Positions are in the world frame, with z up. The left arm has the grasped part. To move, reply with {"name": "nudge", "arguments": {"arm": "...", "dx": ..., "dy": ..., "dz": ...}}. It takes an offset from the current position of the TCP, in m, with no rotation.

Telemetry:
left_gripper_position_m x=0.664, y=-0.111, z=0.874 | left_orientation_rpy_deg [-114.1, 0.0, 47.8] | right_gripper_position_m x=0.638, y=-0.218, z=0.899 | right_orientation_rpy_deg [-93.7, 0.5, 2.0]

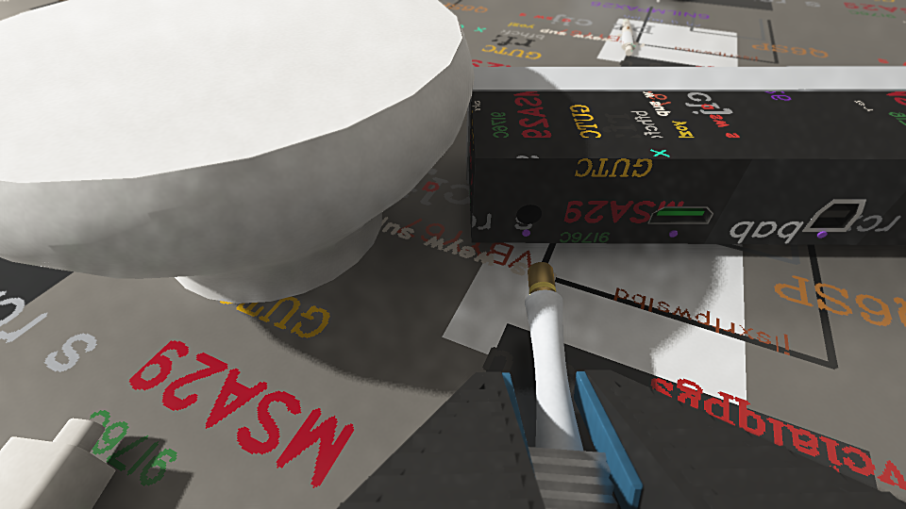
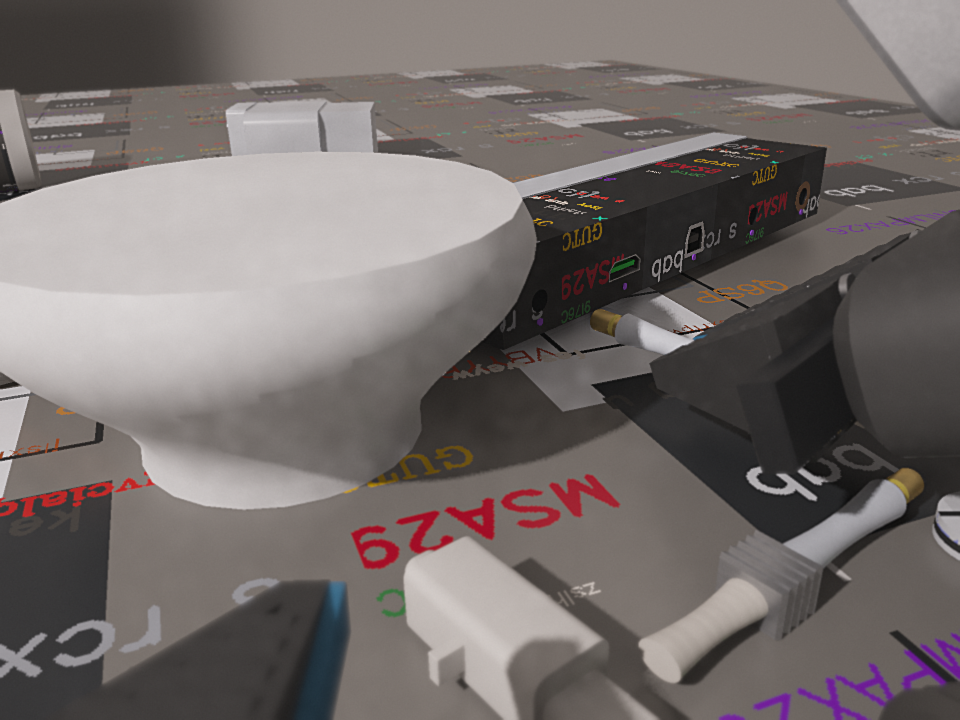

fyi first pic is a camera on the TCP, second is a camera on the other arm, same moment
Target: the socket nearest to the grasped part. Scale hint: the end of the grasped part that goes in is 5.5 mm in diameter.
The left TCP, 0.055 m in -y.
{"name": "nudge", "arguments": {"arm": "left", "dx": 0.000, "dy": -0.055, "dz": 0.000}}
